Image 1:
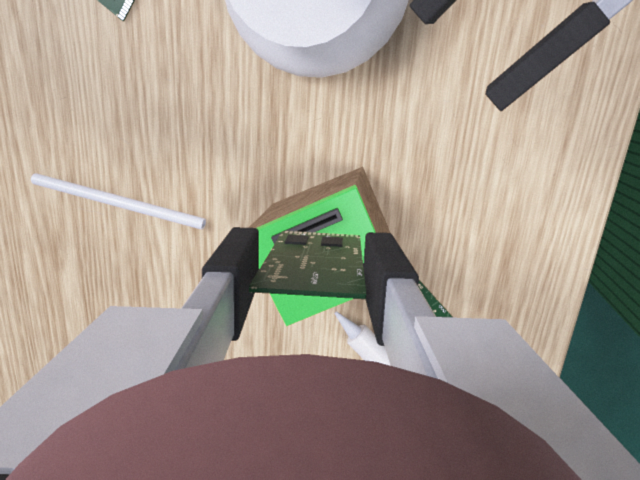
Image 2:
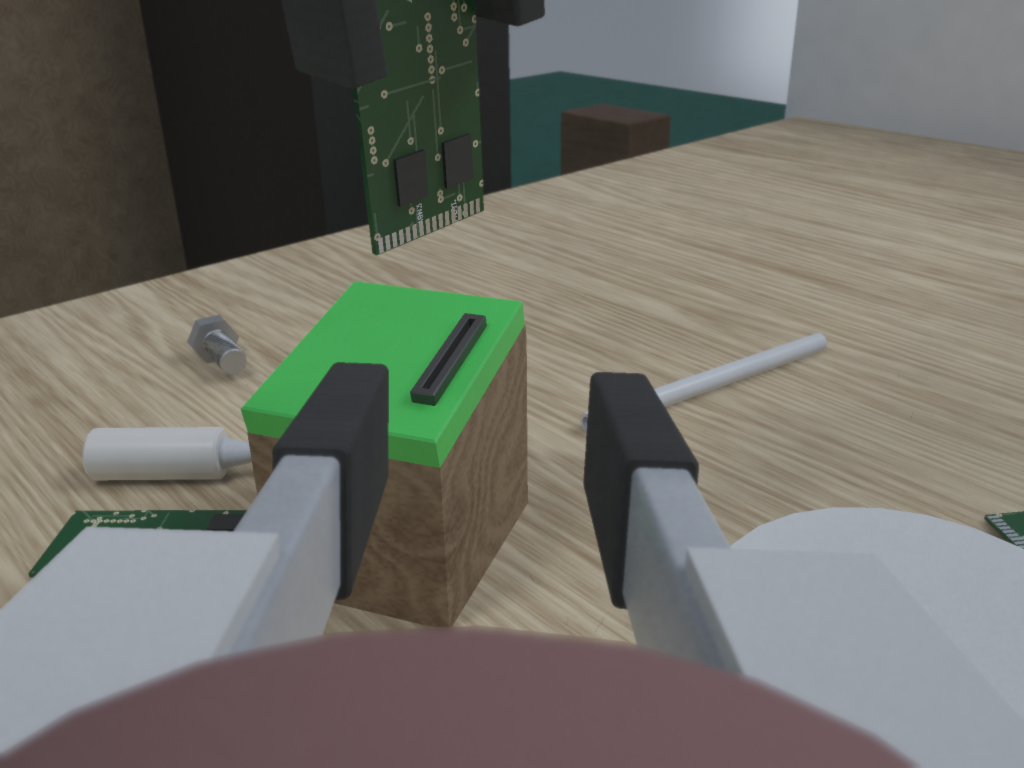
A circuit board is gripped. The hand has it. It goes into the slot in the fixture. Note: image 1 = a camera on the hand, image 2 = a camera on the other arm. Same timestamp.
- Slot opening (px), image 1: (306, 229)
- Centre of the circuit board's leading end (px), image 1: (321, 234)
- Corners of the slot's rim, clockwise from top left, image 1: (276, 240), (335, 214), (337, 218), (278, 243)
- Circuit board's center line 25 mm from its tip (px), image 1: (317, 250)
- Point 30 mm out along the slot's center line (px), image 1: (305, 244)
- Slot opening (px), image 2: (449, 351)
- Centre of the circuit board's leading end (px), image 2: (430, 231)
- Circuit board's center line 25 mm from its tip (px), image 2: (422, 129)
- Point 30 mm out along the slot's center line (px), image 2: (435, 255)
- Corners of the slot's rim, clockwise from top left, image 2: (468, 317), (475, 318), (428, 388), (421, 387)
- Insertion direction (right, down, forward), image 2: [0.08, 0.79, 0.60]
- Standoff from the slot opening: 42 mm
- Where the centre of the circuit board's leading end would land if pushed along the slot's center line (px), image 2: (451, 374)
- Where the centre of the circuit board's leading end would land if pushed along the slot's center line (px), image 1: (320, 214)
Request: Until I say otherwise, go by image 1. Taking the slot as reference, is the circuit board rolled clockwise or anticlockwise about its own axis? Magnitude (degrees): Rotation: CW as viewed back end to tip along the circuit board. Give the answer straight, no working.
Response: 26° clockwise
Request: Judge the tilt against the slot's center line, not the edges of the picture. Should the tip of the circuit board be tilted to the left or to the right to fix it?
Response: The tip should be tilted to the left.
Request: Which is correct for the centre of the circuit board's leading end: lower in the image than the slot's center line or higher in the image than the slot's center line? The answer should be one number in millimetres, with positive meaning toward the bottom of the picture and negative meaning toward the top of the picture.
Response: -8
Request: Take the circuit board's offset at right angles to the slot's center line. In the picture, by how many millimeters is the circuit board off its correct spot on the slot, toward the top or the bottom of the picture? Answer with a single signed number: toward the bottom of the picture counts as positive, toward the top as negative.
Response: -8 mm
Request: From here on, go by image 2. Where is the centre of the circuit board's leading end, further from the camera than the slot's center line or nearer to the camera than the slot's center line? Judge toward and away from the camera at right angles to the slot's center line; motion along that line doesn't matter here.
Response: Nearer
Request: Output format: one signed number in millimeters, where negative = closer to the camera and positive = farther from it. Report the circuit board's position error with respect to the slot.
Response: -11
